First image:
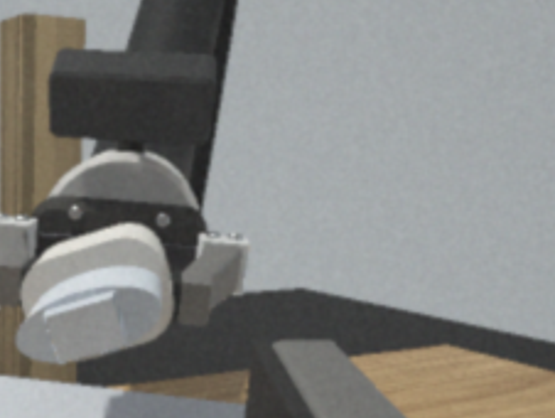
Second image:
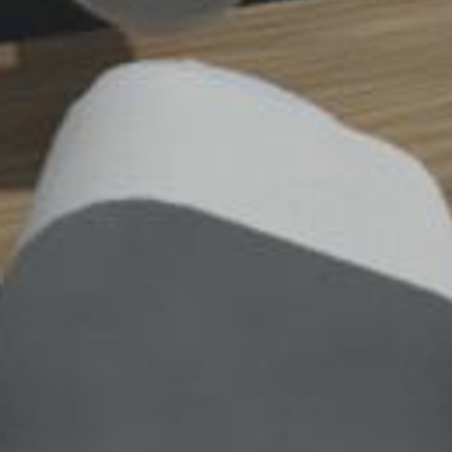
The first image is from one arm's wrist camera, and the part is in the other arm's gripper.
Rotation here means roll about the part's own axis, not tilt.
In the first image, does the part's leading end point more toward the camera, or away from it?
Toward
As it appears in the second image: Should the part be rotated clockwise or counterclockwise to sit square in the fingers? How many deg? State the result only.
Counterclockwise, 22.2 degrees
